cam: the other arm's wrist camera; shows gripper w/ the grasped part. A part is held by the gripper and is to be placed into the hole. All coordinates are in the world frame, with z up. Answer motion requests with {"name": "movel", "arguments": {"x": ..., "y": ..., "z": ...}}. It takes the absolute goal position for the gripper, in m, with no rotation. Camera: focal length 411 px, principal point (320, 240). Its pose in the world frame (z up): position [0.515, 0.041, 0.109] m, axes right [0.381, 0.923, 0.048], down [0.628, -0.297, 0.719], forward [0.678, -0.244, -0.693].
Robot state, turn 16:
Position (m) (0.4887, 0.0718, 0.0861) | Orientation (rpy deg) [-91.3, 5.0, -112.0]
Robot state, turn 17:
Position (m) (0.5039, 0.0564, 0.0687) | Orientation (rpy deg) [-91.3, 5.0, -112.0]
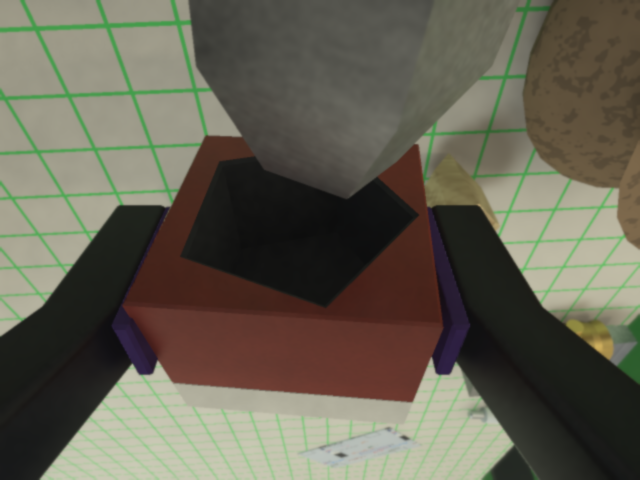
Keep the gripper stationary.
{"name": "movel", "arguments": {"x": 0.5039, "y": 0.0564, "z": 0.0687}}
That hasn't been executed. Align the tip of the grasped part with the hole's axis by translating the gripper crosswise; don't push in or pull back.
{"name": "movel", "arguments": {"x": 0.5022, "y": 0.0524, "z": 0.0648}}
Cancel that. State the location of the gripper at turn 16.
(0.4887, 0.0718, 0.0861)
